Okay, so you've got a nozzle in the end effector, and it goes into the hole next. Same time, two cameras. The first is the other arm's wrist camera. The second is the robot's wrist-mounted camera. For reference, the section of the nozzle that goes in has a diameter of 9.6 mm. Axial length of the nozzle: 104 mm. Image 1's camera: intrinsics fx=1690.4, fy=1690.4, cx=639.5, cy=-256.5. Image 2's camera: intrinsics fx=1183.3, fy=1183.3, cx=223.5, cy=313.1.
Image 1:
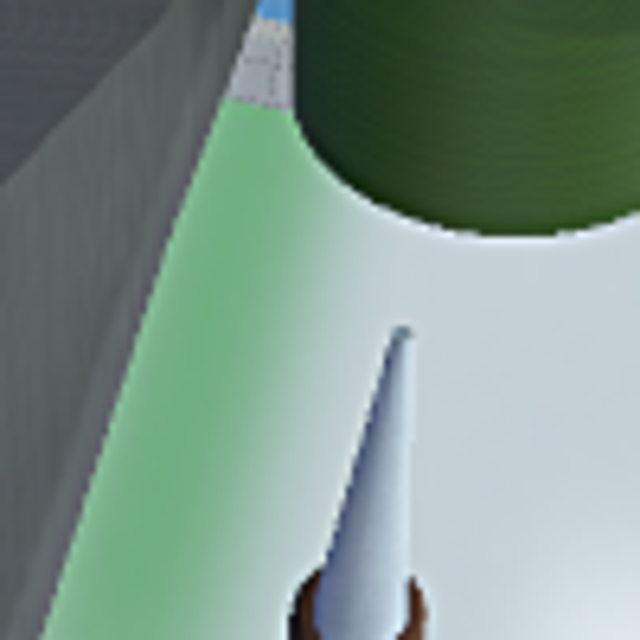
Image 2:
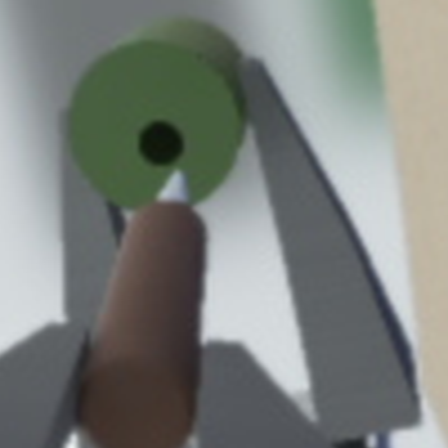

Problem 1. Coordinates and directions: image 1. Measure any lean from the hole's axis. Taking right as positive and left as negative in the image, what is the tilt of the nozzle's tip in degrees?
5°

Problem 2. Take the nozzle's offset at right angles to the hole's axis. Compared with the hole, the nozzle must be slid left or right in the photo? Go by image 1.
Right

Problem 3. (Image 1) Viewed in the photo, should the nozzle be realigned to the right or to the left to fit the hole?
Right

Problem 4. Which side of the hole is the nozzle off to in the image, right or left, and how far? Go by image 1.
Left, 7.4 mm

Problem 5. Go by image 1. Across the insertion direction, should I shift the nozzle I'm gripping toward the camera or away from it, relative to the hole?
I should shift it away from the camera.

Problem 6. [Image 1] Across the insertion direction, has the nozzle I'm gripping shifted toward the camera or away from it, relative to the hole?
It has shifted toward the camera.

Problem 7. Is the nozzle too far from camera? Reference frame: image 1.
No
